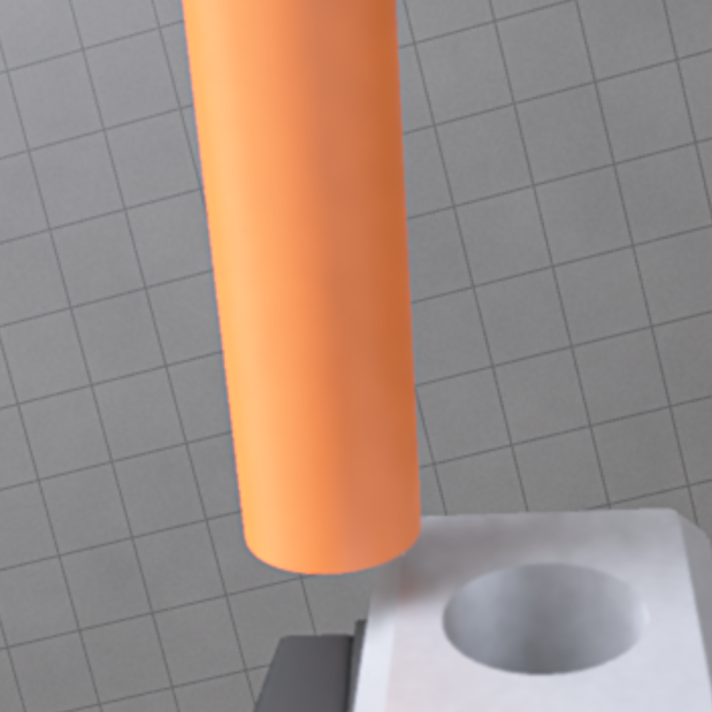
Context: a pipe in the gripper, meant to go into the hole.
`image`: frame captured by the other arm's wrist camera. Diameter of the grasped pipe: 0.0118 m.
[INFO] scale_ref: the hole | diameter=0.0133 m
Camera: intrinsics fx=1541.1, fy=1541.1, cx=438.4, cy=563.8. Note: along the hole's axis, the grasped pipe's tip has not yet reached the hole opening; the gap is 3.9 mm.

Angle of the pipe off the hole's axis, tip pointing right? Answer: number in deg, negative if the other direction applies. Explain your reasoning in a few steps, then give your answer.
Tip at (333, 528)
30 mm back along its center line: (296, 69)
If it were straight, that would be at (283, 70)
The difference has a component of 13.2 px right
At about 17.58 px/mm, that's 13.2 / 17.58 = 0.8 mm
Its back end leans asin(0.8 / 30) = 2° that way, so its tip points left
=> -2

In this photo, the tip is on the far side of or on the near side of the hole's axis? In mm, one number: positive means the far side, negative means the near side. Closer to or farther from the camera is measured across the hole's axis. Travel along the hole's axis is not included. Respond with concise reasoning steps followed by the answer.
Tip at (333, 528), hole at (544, 616)
Gap along the axis ≈ 3.9 mm
Pushed straight in, it lands at (339, 577)
Its miss has a component of 53.8 px to the far side
Scale that way ≈ 7.99 px/mm
Offset = 53.8 / 7.99 = 6.7 mm
=> 6.7

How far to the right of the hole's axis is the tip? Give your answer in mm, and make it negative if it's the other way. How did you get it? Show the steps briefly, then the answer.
Tip at (333, 528), hole at (544, 616)
Gap along the axis ≈ 3.9 mm
Pushed straight in, it lands at (339, 577)
Its miss has a component of 201.7 px left
Scale that way ≈ 15.09 px/mm
Offset = 201.7 / 15.09 = 13.4 mm
=> -13.4
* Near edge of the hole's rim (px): (555, 675)
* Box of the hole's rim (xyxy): [442, 563, 647, 675]
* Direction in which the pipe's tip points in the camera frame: [0.04, 0.86, 0.52]
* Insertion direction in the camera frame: [0.06, 0.86, 0.51]
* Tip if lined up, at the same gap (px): (542, 565)
